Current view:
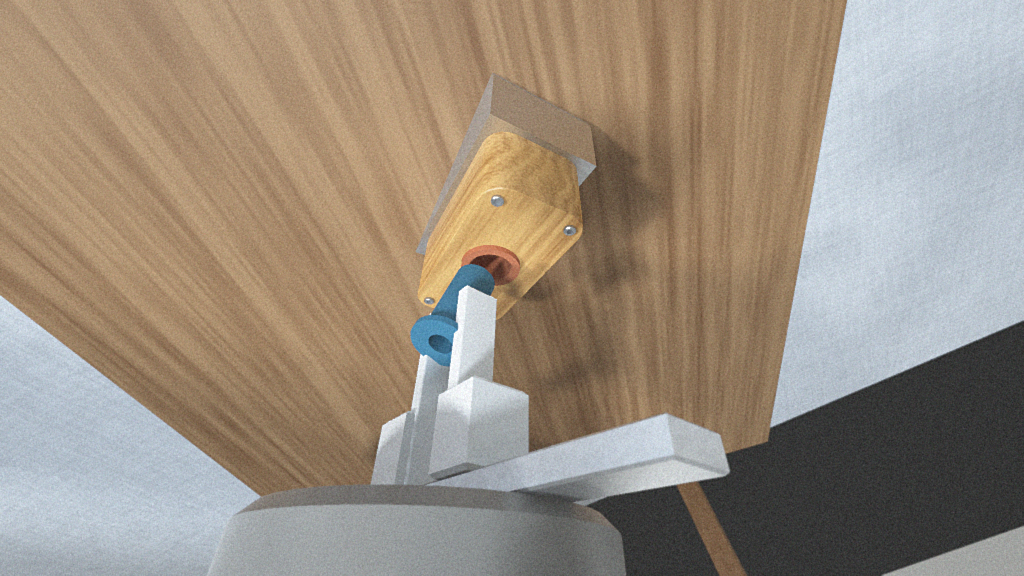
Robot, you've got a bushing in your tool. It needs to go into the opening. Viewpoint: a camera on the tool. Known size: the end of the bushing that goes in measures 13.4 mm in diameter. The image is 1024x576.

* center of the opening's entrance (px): [490, 268]
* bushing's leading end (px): [475, 280]
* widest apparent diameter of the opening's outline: 40 px
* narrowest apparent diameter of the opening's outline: 25 px
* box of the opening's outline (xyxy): [470, 256, 510, 280]
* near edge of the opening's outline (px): [491, 256]
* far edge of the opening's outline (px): [489, 280]
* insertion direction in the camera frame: [0.02, -0.80, 0.59]
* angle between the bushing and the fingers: 21 degrees
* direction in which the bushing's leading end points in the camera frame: [0.25, -0.59, 0.77]
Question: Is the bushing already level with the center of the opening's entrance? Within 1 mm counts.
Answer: no
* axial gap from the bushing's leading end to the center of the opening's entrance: 8.7 mm
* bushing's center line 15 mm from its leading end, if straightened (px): [471, 319]
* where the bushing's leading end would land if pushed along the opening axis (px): [477, 260]
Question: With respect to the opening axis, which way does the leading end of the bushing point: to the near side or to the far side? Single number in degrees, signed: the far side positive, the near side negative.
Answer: 14
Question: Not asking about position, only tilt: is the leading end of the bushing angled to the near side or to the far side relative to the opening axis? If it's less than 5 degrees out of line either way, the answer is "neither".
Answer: far side
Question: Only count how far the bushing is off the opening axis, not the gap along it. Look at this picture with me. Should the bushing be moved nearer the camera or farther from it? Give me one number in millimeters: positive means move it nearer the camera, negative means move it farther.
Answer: -4.0 mm
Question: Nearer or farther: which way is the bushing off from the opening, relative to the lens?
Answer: Nearer
